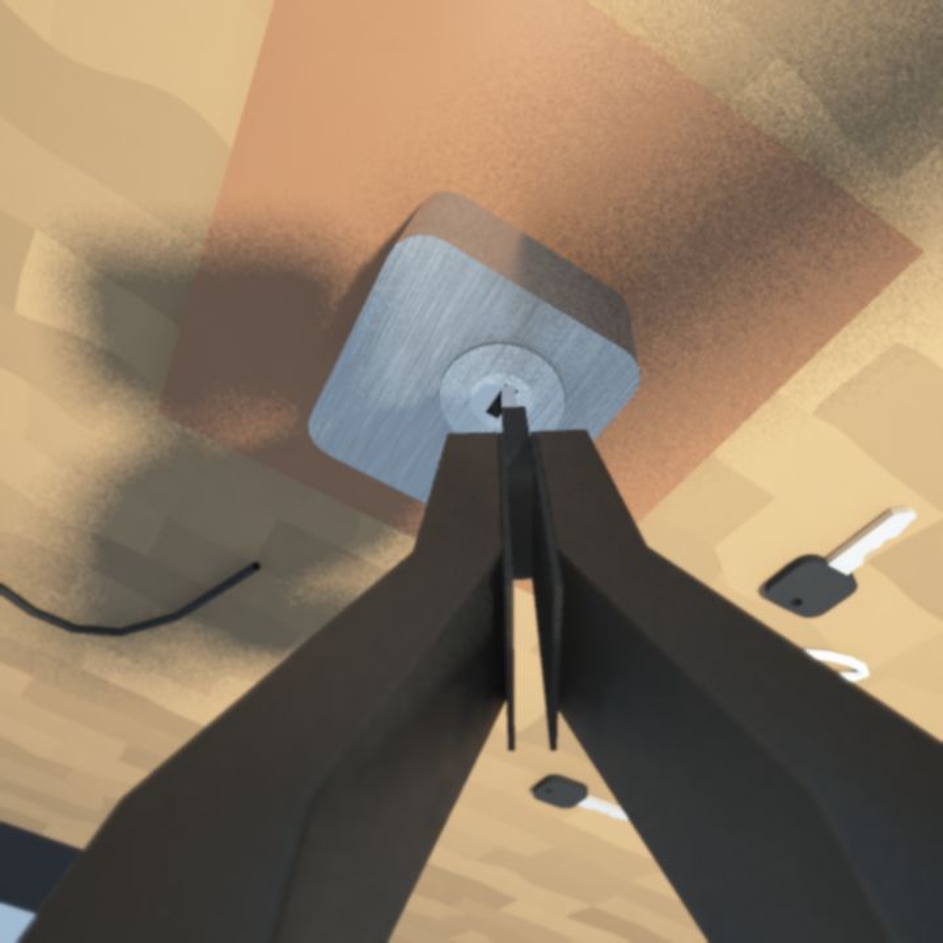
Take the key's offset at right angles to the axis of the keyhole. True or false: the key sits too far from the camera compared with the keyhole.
False
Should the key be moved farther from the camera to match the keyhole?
Yes
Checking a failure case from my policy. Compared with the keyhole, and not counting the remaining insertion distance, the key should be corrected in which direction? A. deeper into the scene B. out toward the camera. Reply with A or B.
A
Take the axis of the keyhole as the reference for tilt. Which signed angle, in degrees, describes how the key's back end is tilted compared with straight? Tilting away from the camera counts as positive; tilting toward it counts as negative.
-11°
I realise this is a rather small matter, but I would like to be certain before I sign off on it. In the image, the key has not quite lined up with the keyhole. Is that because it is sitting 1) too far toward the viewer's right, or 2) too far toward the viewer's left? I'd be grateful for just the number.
1
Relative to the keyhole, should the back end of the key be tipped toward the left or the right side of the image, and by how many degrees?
Toward the left side, 5 degrees
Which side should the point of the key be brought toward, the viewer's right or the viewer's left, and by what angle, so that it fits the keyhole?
The viewer's right, 5°
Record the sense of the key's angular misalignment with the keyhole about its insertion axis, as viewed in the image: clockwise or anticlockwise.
anticlockwise
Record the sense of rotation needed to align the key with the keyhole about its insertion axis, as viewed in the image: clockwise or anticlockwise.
clockwise
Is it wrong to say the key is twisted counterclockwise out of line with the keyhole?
No
